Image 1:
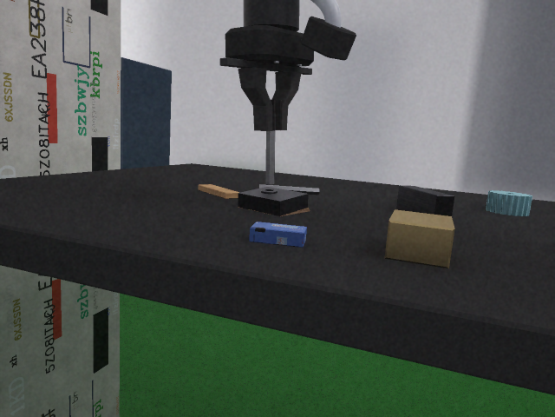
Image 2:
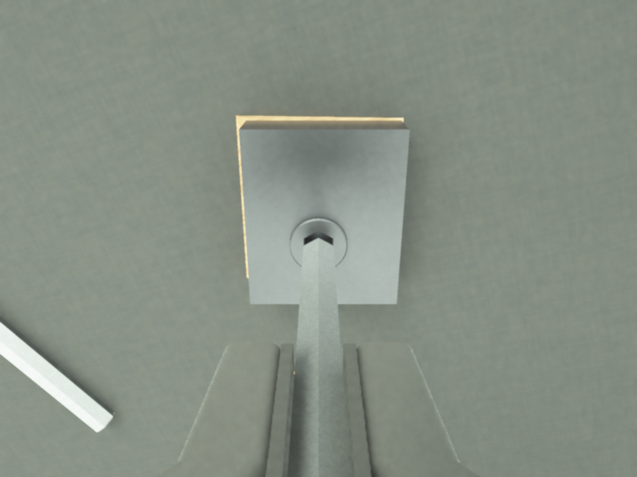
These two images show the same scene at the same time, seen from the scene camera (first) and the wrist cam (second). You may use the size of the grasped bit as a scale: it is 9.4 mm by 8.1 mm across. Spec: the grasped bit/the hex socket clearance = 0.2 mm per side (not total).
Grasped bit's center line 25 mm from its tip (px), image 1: [270, 159]
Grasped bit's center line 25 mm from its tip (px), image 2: [318, 300]
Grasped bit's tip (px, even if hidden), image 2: [318, 252]

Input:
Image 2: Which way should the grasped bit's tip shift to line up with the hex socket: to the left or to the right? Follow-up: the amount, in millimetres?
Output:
0.0 mm
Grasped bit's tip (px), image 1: [270, 184]
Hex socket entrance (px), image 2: [318, 246]
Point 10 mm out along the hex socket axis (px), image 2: [318, 261]
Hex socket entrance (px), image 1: [269, 190]
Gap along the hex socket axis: 6.2 mm

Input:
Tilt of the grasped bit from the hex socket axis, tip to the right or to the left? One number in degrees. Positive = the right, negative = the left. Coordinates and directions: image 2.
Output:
0
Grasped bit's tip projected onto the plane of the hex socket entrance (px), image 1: [270, 190]
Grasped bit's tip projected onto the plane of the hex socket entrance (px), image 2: [318, 243]
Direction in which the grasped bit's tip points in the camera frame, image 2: [0.00, -0.40, 0.92]

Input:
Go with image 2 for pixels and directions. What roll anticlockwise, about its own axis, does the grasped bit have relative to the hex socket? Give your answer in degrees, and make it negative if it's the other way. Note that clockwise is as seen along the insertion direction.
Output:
0
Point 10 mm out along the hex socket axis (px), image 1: [269, 180]

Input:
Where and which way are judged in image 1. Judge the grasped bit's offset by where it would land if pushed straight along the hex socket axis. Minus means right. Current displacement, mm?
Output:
-0.7 mm

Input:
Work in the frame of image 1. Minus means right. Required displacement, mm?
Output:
0.7 mm
